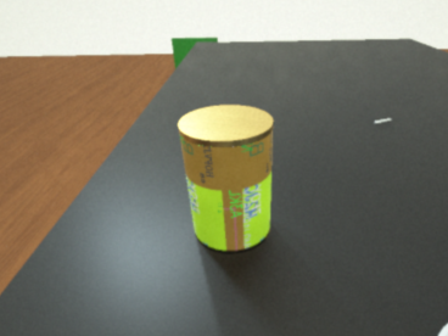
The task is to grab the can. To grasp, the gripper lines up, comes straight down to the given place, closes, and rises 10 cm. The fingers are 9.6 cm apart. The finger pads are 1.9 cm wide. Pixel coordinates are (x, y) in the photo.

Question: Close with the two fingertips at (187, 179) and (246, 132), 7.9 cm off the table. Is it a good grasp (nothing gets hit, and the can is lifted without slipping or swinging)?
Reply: Yes.
